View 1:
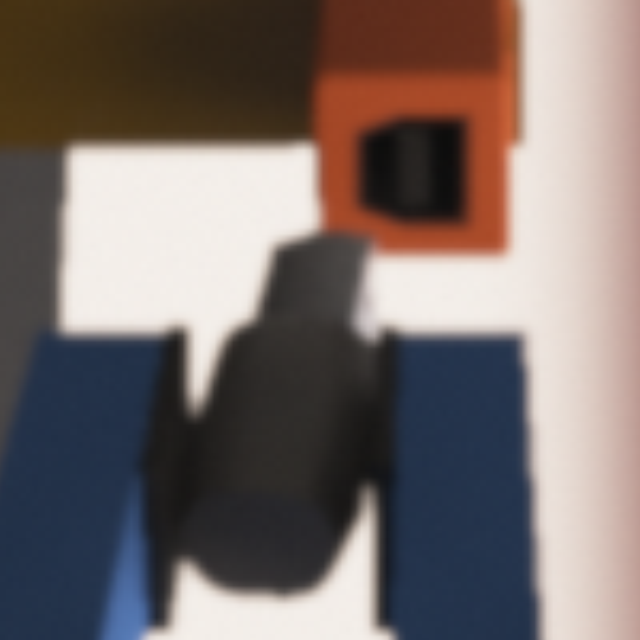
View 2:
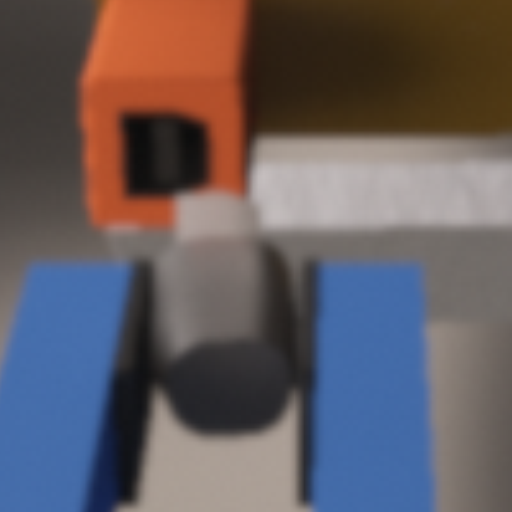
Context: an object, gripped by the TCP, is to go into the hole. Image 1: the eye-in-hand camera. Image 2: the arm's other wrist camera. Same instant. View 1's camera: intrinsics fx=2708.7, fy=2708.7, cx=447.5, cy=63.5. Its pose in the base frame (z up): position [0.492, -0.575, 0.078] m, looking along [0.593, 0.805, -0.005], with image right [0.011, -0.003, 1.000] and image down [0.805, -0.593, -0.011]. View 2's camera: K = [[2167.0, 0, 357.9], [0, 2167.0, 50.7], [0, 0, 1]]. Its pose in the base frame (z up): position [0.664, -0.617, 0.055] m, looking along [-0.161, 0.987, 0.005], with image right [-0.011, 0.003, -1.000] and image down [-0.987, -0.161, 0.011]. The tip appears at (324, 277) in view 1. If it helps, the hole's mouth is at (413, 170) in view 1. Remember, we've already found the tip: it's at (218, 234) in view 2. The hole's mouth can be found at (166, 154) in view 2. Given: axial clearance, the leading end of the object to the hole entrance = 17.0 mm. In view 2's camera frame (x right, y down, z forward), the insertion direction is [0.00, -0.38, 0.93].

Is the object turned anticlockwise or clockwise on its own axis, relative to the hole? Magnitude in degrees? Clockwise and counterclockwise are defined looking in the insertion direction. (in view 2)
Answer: clockwise, 1°
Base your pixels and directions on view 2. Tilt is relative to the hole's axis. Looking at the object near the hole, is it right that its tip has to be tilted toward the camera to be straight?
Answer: Yes
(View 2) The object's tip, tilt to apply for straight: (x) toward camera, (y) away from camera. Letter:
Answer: x
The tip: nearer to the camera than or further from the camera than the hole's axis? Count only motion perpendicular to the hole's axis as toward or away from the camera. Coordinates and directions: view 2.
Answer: nearer
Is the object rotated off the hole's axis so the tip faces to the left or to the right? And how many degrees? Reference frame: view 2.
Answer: left, 4°
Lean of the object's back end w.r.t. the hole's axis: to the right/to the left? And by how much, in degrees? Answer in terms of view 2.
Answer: right, 4°
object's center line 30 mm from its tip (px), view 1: (261, 542)
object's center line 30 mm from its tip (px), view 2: (229, 385)
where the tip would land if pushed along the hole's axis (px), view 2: (229, 153)
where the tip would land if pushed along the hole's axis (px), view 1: (334, 171)
